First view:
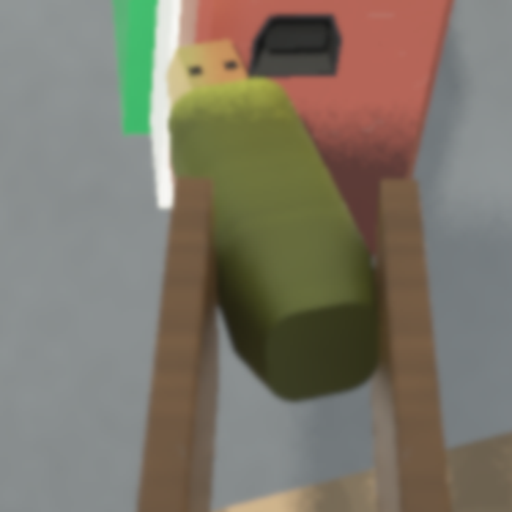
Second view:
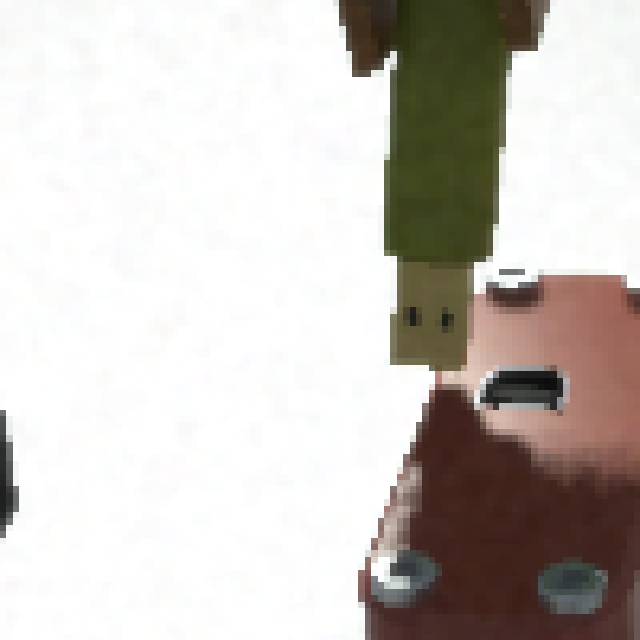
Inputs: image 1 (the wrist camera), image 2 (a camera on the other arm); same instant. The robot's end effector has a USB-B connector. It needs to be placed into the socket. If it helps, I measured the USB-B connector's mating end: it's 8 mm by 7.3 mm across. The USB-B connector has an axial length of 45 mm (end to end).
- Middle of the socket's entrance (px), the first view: (296, 46)
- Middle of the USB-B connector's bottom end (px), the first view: (204, 73)
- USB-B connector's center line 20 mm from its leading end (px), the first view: (248, 176)
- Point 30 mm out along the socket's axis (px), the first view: (345, 272)
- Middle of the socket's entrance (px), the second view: (524, 387)
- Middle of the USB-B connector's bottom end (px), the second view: (429, 360)
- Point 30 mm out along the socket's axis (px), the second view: (509, 136)
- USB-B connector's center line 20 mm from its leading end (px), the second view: (443, 178)
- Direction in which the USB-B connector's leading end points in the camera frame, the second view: [-0.11, 0.95, 0.28]
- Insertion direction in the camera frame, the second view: [0.01, 0.85, 0.53]
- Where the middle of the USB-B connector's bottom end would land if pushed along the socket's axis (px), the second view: (431, 386)
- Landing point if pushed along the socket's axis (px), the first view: (201, 52)
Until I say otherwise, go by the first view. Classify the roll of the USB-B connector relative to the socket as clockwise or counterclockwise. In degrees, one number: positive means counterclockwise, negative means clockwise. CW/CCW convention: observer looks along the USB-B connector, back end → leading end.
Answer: 5
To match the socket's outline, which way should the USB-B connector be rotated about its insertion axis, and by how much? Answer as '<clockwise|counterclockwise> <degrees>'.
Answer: clockwise 5
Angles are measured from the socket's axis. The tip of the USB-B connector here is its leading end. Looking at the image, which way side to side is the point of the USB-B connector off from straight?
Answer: Left
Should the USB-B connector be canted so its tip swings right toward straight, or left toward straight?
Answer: Right
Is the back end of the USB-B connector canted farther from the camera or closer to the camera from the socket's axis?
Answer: Closer
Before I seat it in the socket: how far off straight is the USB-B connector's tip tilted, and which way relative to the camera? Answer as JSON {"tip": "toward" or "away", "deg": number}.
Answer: {"tip": "away", "deg": 14}
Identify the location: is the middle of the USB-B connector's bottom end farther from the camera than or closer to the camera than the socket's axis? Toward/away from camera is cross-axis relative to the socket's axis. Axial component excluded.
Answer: Closer
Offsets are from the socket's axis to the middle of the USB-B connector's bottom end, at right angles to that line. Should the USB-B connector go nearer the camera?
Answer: No
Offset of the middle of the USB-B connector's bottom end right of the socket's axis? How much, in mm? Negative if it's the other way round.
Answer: -9.9
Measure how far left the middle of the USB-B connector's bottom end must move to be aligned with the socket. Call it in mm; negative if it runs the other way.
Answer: -9.9
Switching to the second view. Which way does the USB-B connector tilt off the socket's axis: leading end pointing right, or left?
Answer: Left
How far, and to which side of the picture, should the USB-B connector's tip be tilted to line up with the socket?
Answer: 8° to the right
